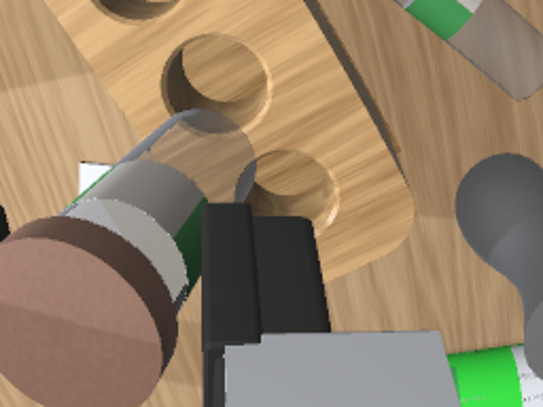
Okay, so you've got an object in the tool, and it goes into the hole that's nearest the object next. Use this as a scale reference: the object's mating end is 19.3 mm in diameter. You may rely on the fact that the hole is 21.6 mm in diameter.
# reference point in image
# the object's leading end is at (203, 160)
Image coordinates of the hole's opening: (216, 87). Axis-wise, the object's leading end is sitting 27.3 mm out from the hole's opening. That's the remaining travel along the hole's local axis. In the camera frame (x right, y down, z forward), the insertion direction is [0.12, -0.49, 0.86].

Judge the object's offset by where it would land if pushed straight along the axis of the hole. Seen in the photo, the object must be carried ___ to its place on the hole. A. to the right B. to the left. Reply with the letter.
B

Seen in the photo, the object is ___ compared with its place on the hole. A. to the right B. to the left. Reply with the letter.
A

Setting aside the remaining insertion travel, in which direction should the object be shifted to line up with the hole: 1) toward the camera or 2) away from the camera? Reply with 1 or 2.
1

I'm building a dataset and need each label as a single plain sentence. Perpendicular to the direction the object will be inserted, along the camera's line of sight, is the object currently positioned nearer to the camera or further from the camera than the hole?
It is positioned further from the camera.
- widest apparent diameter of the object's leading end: 98 px
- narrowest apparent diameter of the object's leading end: 88 px
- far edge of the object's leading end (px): (190, 202)
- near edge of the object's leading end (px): (218, 116)
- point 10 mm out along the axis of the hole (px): (211, 101)
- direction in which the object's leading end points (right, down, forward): [0.28, -0.44, 0.85]
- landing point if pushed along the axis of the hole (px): (218, 111)
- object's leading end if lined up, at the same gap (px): (200, 131)
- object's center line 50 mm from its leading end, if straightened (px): (151, 333)
